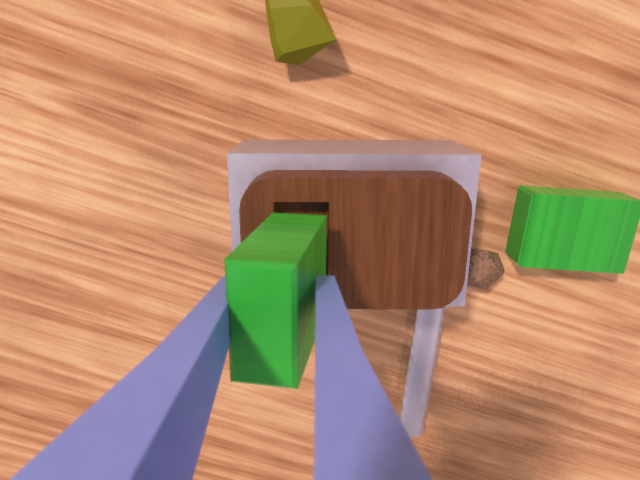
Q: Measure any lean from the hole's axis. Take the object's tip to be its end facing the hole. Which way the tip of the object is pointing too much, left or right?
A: It points too much to the right.
